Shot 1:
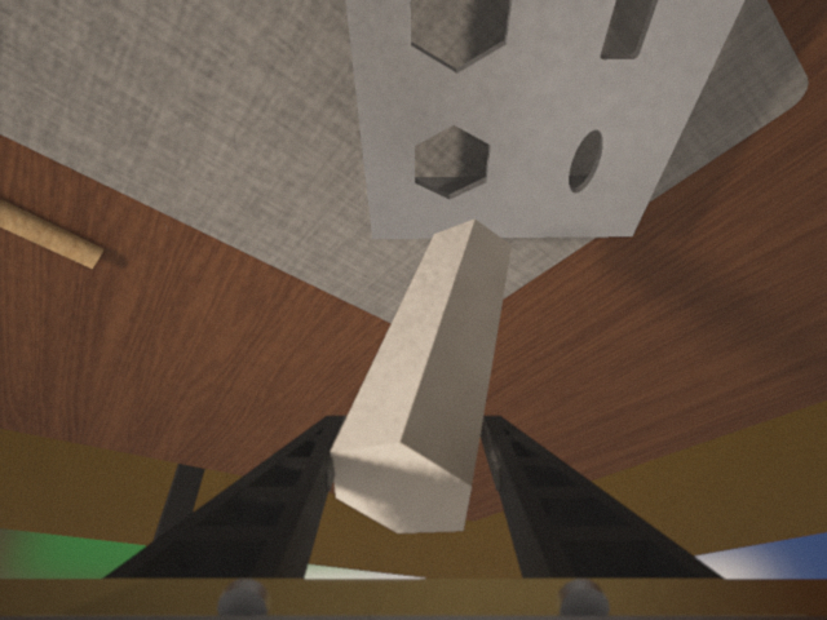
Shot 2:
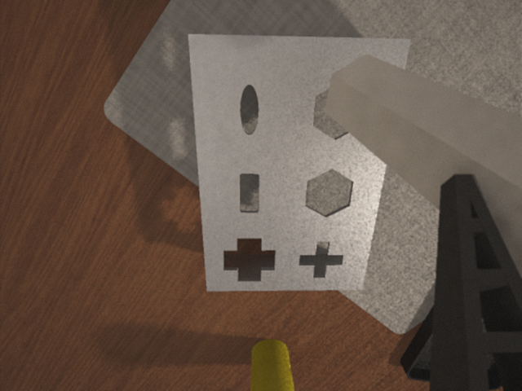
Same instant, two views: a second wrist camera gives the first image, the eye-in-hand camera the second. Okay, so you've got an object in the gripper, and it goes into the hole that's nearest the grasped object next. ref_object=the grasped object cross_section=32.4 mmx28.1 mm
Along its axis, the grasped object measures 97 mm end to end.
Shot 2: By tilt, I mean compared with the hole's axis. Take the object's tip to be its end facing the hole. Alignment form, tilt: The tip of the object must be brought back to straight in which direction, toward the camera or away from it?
The tip must be brought back 17.8° away from the camera.
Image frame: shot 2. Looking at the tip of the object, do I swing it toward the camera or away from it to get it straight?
Away
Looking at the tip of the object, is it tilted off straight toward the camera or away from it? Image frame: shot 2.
Toward
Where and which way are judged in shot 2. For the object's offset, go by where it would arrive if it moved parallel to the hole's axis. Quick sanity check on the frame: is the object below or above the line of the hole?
Above
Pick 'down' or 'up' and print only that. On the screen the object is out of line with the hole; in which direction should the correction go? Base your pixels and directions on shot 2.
down
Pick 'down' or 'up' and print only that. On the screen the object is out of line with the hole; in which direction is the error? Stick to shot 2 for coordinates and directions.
up
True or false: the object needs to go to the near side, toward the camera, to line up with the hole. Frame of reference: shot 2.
False
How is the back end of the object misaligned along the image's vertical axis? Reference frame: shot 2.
Tilted down
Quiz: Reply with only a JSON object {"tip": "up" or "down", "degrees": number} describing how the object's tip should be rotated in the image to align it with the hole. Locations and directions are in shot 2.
{"tip": "down", "degrees": 10.1}
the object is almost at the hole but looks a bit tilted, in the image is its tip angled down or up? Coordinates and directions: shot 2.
its tip is angled up.
